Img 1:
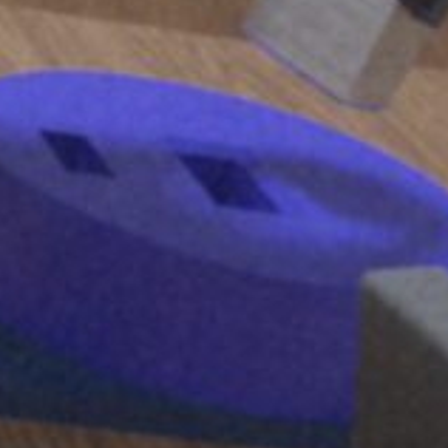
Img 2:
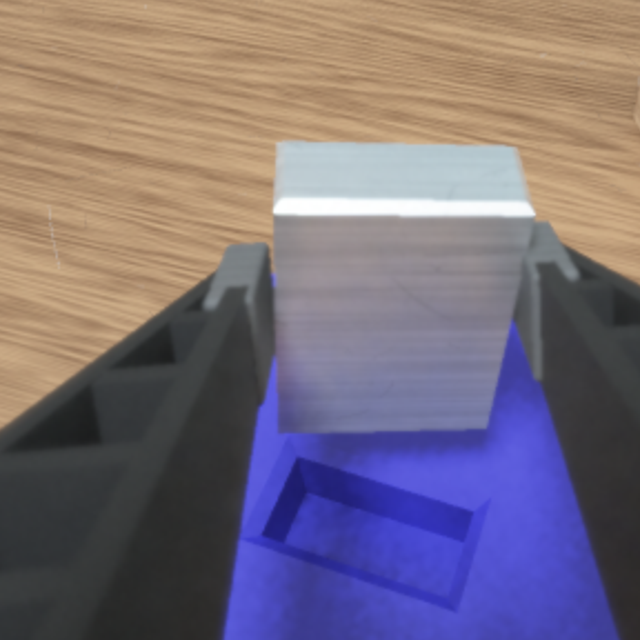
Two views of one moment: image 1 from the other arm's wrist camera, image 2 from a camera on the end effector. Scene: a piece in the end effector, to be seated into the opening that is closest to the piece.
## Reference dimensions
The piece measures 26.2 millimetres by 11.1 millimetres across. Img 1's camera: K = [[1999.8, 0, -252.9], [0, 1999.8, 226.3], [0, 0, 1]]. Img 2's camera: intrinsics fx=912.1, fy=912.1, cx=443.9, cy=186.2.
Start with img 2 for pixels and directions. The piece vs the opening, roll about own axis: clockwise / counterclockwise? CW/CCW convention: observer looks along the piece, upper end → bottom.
counterclockwise

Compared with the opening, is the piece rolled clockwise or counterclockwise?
counterclockwise

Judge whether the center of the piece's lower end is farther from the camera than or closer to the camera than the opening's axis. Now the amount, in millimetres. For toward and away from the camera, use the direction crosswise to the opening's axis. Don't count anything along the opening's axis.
7 mm farther

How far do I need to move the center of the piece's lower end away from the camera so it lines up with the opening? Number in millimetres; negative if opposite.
-7

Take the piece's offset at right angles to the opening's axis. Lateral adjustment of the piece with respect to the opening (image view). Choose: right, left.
Left

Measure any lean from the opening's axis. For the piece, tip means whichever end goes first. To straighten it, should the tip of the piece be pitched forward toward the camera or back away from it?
The tip should be pitched back away from the camera.

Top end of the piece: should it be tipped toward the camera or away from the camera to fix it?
toward

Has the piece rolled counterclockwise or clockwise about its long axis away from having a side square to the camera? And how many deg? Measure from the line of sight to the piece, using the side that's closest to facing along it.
7.6 deg counterclockwise

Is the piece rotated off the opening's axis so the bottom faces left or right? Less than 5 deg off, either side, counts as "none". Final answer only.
left

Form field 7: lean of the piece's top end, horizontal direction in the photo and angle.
Right, 7.2°
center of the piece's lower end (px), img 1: (310, 72)
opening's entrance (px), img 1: (232, 175)
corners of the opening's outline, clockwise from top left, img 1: (173, 140), (240, 149), (296, 212), (224, 202)
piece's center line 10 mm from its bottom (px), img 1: (337, 18)
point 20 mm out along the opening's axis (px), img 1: (266, 64)
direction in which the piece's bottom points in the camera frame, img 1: [-0.34, 0.85, 0.41]
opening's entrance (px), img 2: (367, 517)
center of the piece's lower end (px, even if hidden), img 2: (380, 399)
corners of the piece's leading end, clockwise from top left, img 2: (286, 371), (468, 369), (477, 427), (284, 432)
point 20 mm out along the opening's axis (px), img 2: (357, 451)
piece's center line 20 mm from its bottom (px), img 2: (391, 293)
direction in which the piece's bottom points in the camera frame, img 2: [-0.11, 0.76, 0.64]
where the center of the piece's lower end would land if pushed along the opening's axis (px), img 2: (387, 468)
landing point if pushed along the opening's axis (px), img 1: (275, 181)

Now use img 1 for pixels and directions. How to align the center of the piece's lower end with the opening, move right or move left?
left

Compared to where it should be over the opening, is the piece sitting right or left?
right
